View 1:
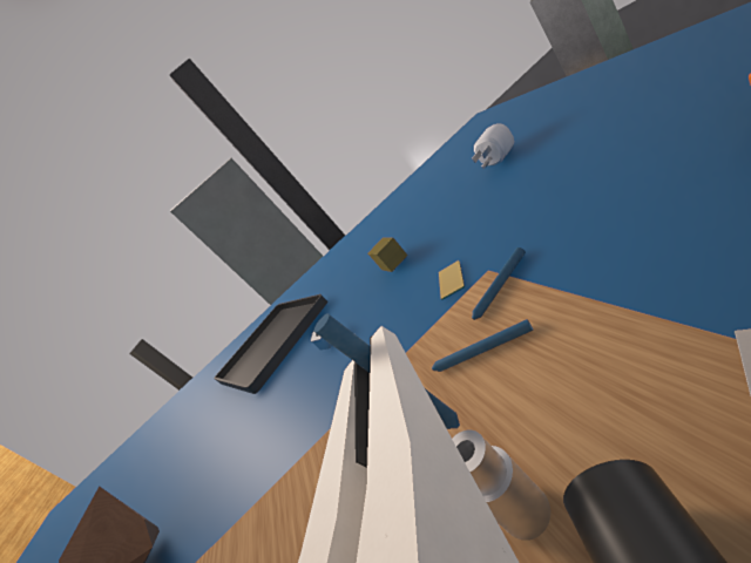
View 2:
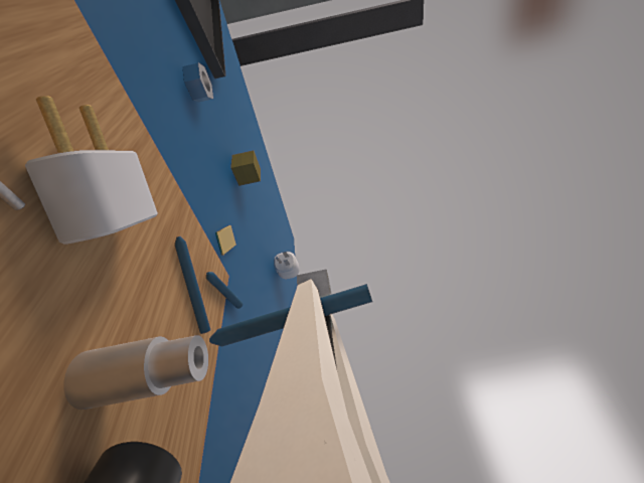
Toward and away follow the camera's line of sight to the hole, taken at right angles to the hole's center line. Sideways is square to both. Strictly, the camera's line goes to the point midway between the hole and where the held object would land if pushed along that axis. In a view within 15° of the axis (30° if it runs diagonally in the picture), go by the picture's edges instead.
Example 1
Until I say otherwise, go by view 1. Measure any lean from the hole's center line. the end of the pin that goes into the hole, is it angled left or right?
right
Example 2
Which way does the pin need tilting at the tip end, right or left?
Left
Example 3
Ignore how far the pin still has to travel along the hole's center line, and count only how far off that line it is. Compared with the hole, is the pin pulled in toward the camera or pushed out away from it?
Pushed out
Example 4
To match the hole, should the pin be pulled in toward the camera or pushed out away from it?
Pulled in
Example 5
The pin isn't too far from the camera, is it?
Yes, it is.
